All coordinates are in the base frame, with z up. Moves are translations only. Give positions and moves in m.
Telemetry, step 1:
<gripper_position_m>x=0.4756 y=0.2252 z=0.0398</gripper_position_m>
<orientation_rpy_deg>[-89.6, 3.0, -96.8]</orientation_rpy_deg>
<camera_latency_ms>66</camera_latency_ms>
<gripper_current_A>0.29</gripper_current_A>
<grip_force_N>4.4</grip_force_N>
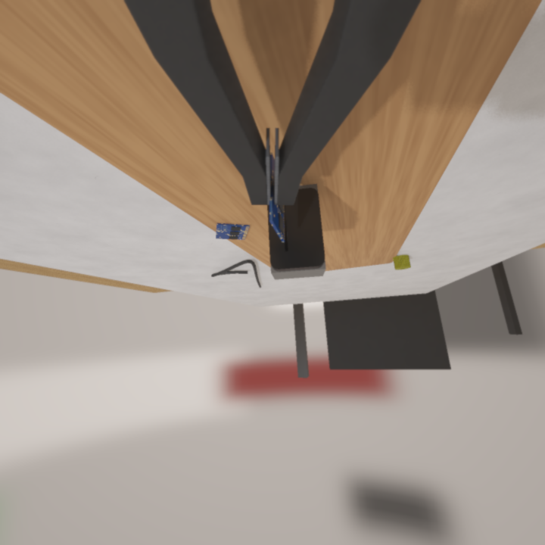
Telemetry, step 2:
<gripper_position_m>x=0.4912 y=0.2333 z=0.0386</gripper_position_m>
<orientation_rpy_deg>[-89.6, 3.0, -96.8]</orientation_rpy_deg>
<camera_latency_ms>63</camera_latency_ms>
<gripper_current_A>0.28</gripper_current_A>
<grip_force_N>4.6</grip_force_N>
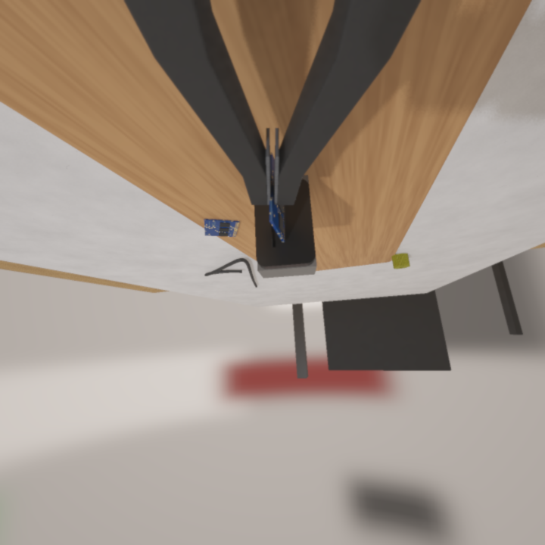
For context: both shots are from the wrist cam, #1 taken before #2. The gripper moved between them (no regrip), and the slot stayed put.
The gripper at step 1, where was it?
x=0.4756 y=0.2252 z=0.0398
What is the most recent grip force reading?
4.6 N
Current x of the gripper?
0.4912
